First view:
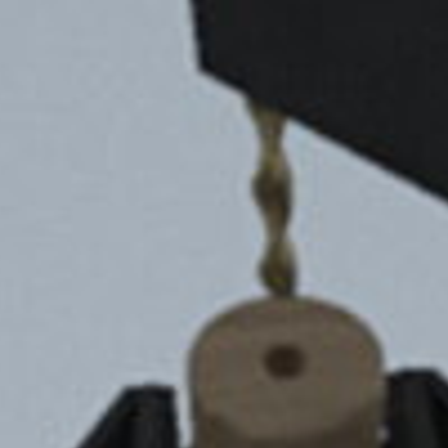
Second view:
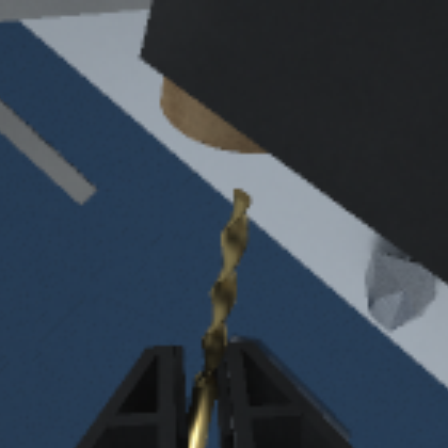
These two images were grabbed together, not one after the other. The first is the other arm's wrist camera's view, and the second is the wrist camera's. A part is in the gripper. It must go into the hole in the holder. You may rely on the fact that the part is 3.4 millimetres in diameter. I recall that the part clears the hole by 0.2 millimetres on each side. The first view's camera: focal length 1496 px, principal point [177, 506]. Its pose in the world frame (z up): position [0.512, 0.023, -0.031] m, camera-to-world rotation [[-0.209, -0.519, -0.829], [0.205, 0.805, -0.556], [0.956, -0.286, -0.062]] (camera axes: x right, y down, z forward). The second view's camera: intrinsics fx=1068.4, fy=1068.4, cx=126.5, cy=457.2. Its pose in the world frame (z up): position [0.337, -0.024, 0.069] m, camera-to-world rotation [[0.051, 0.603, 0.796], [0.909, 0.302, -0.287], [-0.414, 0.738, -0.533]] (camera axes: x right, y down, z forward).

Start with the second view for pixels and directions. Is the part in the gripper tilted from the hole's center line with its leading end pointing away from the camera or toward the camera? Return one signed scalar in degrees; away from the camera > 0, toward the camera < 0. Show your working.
Leading end at [242, 195]
30 mm back along its center line: [206, 381]
If it were straight, that would be at [205, 387]
The difference has a component of 6.0 px away from the camera
At about 4.84 px/mm, that's 6.0 / 4.84 = 1.2 mm
Its rear end leans asin(1.2 / 30) = 2° that way, so its leading end points toward the camera
Answer: -2
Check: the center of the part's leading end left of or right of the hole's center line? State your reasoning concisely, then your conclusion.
Leading end at [242, 195], hole at [240, 113]
Gap along the axis ≈ 10.2 mm
Pushed straight in, it lands at [257, 114]
Its miss has a component of 17.6 px right
Scale that way ≈ 9.19 px/mm
Offset = 17.6 / 9.19 = 1.9 mm
Answer: Right
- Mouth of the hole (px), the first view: [285, 361]
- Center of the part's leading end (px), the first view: [278, 291]
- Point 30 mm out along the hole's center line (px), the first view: [283, 70]
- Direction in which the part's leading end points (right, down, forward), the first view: [0.10, 0.62, 0.78]
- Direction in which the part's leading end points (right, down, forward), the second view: [0.08, -0.66, -0.74]
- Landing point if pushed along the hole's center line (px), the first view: [279, 377]
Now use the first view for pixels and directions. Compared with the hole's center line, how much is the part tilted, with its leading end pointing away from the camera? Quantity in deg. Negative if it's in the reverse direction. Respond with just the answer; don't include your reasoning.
0
